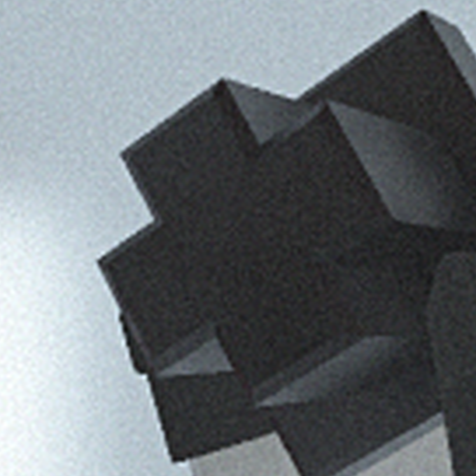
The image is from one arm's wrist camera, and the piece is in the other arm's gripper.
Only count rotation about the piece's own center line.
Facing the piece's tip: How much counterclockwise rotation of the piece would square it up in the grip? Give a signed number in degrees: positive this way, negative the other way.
-13

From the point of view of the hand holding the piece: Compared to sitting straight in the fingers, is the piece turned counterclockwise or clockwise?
clockwise

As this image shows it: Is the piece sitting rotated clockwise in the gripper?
no

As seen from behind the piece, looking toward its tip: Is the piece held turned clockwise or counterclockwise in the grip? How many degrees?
clockwise, 13°
